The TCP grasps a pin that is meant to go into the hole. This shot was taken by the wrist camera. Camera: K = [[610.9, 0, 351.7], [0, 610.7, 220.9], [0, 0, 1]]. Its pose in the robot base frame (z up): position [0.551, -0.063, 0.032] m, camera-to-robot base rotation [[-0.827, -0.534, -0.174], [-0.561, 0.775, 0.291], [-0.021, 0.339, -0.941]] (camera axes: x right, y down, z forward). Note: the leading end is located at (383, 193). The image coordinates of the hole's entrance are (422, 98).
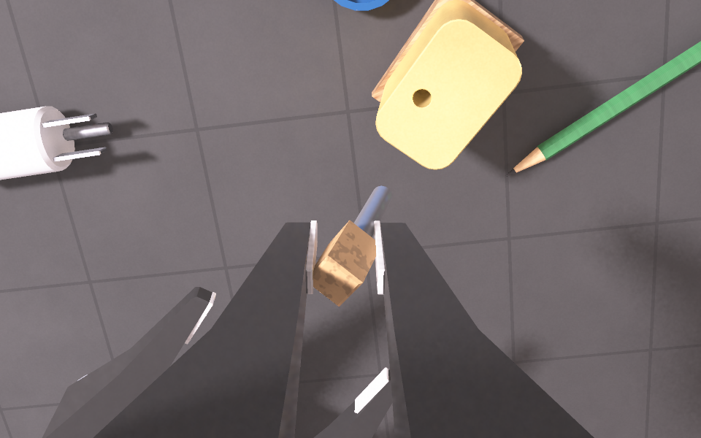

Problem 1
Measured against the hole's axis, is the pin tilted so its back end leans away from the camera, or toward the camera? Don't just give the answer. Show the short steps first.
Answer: Leading end at (383, 193)
30 mm back along its center line: (338, 272)
If it were straight, that would be at (369, 271)
The difference has a component of 6.9 px away from the camera
At about 4.87 px/mm, that's 6.9 / 4.87 = 1.4 mm
Its back end leans asin(1.4 / 30) = 3° that way, so its leading end points toward the camera
Answer: Away
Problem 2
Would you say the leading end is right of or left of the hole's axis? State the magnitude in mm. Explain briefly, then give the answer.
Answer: Leading end at (383, 193), hole at (422, 98)
Gap along the axis ≈ 66.8 mm
Pushed straight in, it lands at (400, 98)
Its miss has a component of 21.0 px left
Scale that way ≈ 3.27 px/mm
Offset = 21.0 / 3.27 = 6.4 mm
Answer: 6.4 mm left
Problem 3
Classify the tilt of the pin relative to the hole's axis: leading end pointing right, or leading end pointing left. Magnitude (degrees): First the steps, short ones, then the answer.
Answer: Leading end at (383, 193)
30 mm back along its center line: (338, 272)
If it were straight, that would be at (369, 271)
The difference has a component of 30.1 px left
At about 5.84 px/mm, that's 30.1 / 5.84 = 5.2 mm
Its back end leans asin(5.2 / 30) = 10° that way, so its leading end points right
Answer: 10° right
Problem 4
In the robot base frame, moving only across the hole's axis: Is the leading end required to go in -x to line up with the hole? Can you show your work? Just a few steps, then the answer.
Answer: Move right ≈ 6.4 mm, along [-0.88, -0.47, 0.09]
Move away from the camera ≈ -0.8 mm, along [-0.48, 0.86, -0.16]
x: 6.4 × -0.88 + -0.8 × -0.48 = -5.2 mm
Answer: Yes
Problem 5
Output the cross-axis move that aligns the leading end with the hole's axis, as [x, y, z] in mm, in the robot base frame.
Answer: [-5.2, -3.8, 0.7]
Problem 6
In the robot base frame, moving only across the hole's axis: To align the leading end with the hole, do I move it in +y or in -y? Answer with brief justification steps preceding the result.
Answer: Move right ≈ 6.4 mm, along [-0.88, -0.47, 0.09]
Move away from the camera ≈ -0.8 mm, along [-0.48, 0.86, -0.16]
y: 6.4 × -0.47 + -0.8 × 0.86 = -3.7 mm
Answer: -y
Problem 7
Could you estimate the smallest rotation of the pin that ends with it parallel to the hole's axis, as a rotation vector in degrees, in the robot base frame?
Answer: [7, -7, 1]
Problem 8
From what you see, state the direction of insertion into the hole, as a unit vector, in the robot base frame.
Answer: [0.00, -0.19, -0.98]
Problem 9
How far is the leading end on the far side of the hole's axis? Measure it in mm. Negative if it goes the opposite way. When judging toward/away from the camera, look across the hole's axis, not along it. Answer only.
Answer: +0.8
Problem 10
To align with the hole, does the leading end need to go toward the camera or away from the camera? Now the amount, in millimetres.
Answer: 0.8 mm toward
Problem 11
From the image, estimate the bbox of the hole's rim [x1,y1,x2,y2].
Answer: [412, 89, 431, 107]
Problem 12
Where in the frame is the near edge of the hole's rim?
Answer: (423, 89)
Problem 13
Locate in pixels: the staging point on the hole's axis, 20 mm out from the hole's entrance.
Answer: (420, 120)
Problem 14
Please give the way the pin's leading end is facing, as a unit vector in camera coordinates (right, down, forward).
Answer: [0.30, -0.49, 0.82]
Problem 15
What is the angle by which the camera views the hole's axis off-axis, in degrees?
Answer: 17
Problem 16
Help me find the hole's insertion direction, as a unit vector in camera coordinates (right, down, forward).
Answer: [0.12, -0.48, 0.87]
